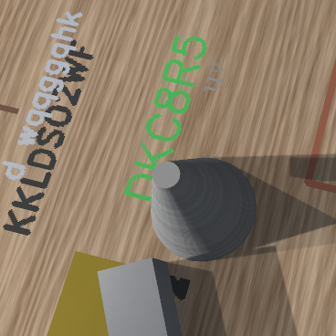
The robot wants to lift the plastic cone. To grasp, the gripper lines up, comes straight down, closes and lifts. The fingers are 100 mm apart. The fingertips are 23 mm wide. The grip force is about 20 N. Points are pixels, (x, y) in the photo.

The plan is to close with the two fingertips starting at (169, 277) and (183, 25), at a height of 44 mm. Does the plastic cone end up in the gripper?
Yes
